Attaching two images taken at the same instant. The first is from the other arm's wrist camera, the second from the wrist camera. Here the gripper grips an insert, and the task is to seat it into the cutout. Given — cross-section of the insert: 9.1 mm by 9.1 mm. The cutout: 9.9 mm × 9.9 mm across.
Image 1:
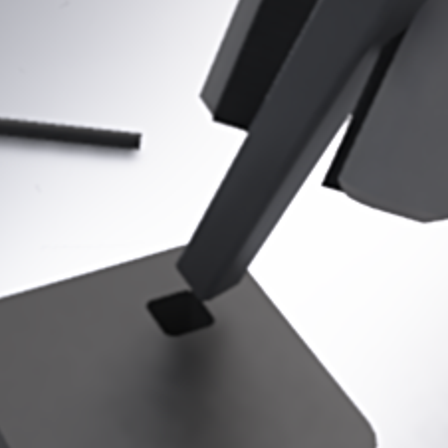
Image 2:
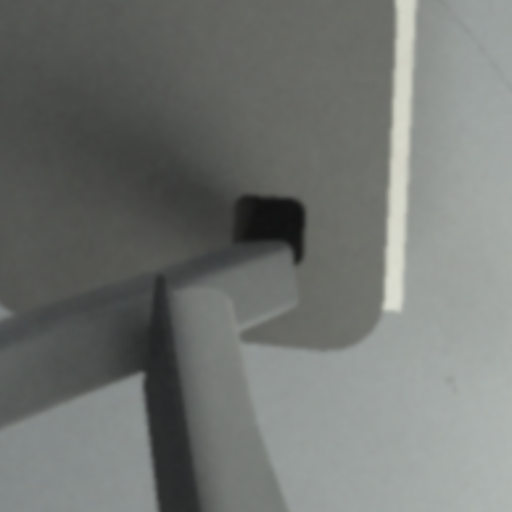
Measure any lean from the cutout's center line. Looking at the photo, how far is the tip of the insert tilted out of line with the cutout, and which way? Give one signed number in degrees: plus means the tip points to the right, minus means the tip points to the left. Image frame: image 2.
21.7°
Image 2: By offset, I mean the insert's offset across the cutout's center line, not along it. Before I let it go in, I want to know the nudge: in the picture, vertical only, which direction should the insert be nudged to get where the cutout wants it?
Up
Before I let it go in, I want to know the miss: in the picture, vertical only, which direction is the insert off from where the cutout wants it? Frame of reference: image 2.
Down
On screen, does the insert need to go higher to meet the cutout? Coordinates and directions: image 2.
Yes
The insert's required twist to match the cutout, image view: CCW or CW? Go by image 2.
CW
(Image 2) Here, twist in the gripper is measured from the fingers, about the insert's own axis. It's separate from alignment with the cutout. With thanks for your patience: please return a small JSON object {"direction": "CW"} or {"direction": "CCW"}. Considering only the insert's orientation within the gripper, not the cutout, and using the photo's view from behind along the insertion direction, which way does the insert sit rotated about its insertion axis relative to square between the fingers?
{"direction": "CCW"}
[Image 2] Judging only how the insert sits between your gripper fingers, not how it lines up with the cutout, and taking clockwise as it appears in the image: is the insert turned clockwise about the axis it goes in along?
No
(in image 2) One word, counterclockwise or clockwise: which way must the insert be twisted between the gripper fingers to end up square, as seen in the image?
clockwise
